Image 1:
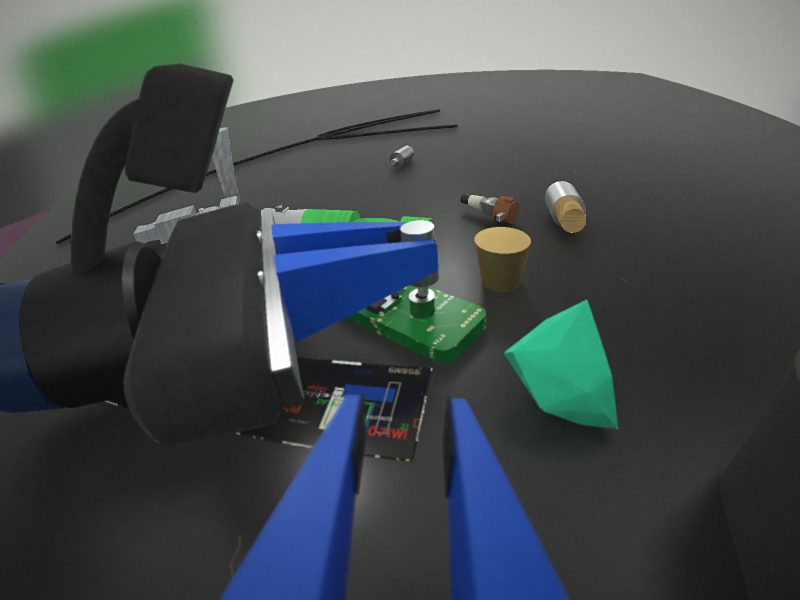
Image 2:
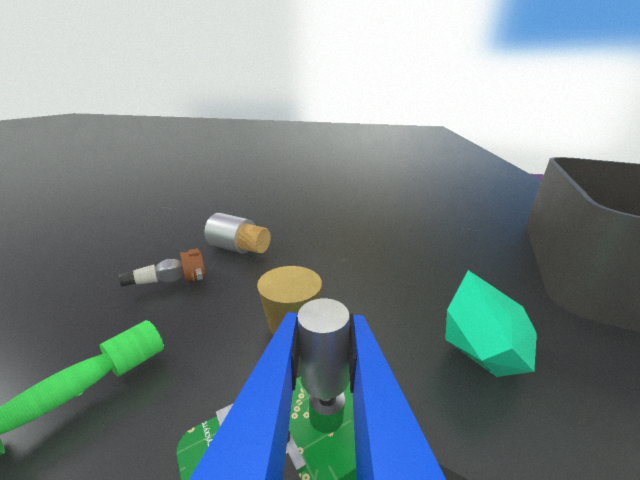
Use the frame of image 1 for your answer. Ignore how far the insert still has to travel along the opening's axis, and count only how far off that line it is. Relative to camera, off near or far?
Far

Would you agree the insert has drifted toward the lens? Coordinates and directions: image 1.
No

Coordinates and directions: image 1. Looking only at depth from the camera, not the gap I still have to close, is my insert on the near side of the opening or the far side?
It's on the far side.

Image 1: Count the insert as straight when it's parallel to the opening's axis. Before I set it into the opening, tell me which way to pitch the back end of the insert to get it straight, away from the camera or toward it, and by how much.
Toward the camera by 2°

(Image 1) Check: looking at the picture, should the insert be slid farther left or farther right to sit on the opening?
Farther left
